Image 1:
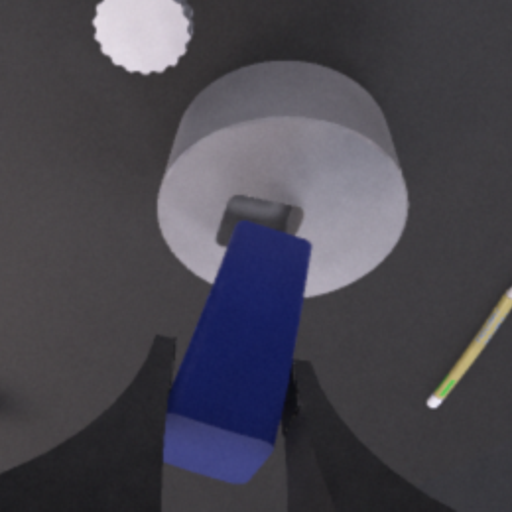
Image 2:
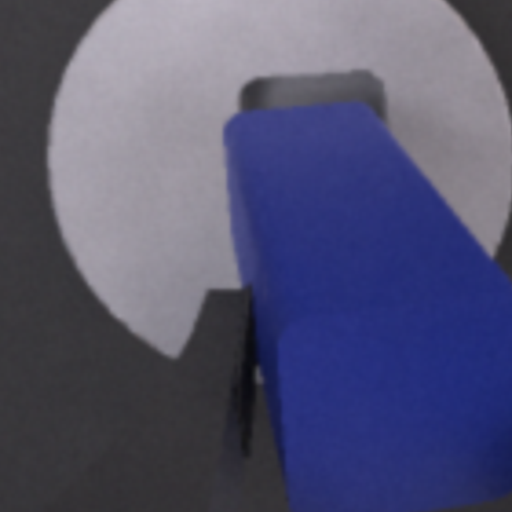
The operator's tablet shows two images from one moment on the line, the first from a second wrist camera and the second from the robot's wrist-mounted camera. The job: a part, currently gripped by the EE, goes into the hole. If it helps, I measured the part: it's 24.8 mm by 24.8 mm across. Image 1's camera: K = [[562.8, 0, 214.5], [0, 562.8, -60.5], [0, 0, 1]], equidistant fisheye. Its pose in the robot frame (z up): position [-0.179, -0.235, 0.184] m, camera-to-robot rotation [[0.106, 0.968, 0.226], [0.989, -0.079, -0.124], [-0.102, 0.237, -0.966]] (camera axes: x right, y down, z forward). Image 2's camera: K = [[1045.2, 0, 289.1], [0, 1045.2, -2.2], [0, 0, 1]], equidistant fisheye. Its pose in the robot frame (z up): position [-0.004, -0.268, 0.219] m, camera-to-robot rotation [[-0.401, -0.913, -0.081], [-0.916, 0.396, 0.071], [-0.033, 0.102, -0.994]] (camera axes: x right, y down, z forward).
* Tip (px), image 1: (264,257)
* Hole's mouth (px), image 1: (259,228)
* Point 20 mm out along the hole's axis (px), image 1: (256,270)
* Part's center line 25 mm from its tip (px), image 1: (249,311)
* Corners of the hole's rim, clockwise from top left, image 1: (231,193), (307,209), (284,259), (213,245)
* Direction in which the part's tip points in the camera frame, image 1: [0.24, -0.14, 0.96]
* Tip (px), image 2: (303,179)
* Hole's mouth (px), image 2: (315,146)
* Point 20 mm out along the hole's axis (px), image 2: (314,176)
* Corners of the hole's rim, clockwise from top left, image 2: (237,80), (383,70), (391,210), (248,219)
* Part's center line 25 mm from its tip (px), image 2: (328,235)
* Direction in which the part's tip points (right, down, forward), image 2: [-0.13, -0.15, 0.98]
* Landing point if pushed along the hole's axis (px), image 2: (304,156)
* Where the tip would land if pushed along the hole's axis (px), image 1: (266,226)

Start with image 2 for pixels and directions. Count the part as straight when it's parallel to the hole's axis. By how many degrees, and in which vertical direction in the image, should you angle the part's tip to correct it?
3° down

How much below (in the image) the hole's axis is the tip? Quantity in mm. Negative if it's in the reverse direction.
+2
